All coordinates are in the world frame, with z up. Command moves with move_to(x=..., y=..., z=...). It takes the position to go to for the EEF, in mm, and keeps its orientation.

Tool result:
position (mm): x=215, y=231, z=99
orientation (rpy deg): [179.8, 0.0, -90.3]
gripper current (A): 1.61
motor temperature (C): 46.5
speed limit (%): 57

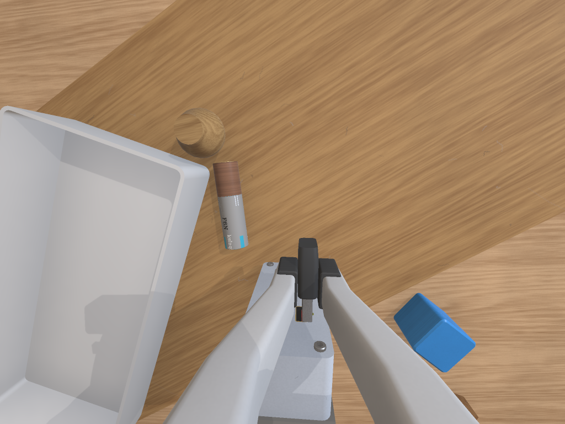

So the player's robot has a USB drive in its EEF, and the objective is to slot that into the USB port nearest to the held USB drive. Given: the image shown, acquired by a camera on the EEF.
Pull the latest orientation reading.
[179.8, 0.0, -90.3]
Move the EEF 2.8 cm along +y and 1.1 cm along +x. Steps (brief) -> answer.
Now at x=215, y=231, z=99
Move by x=11, y=28, z=0
x: 215 + 11 = 226
y: 231 + 28 = 259
z: 99 + 0 = 99
Final answer: move_to(x=226, y=259, z=99)
